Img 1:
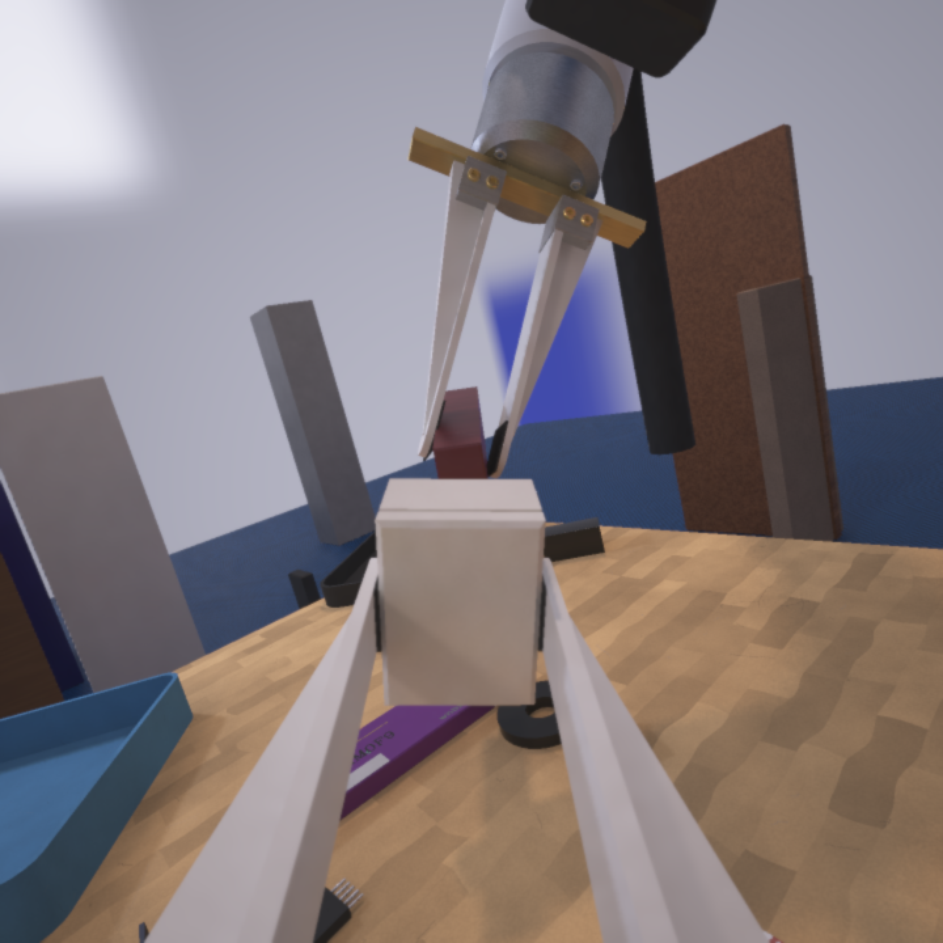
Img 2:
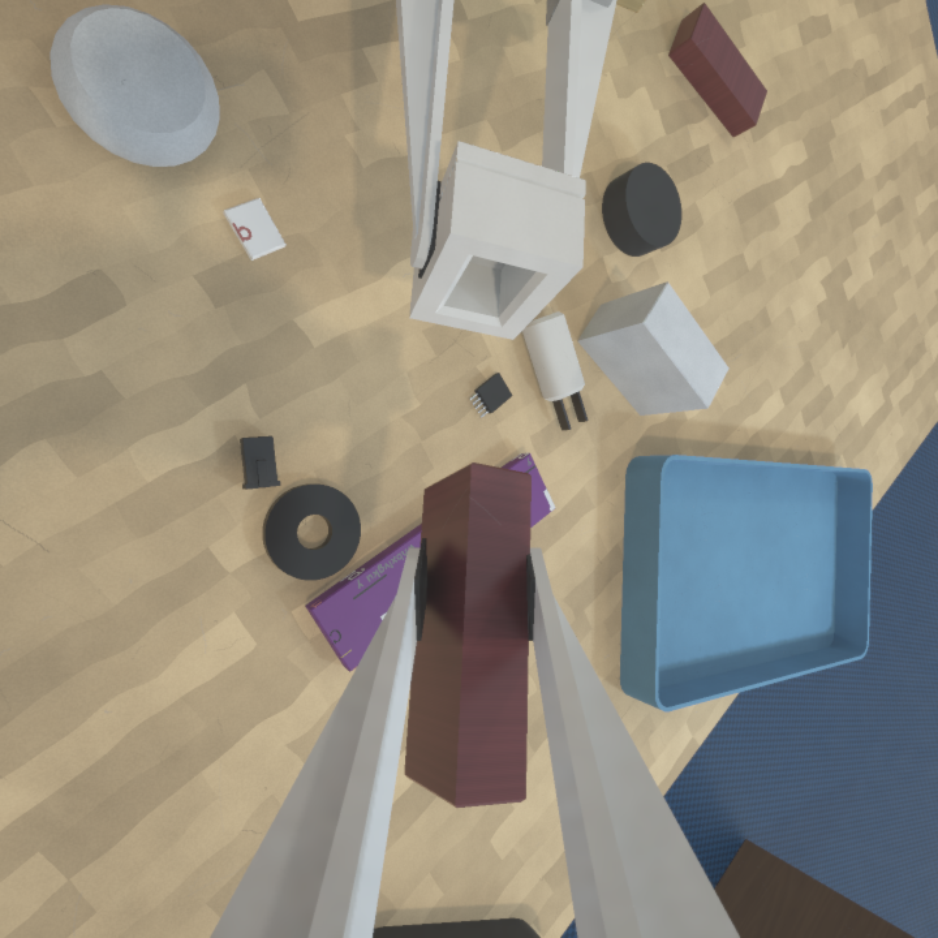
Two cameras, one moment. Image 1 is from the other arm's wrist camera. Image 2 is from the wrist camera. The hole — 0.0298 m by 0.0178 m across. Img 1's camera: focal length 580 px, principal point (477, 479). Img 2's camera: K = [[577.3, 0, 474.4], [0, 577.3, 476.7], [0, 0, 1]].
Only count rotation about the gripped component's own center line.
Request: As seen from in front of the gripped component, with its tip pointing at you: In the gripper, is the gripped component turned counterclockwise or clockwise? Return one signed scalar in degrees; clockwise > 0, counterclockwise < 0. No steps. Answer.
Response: -27

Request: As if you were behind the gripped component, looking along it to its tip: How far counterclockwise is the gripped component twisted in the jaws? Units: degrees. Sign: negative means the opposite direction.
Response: -27

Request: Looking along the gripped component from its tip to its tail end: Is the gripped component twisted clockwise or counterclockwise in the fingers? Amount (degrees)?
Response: counterclockwise, 27°

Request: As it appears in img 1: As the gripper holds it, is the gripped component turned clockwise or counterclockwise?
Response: counterclockwise

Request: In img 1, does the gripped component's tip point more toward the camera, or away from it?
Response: toward
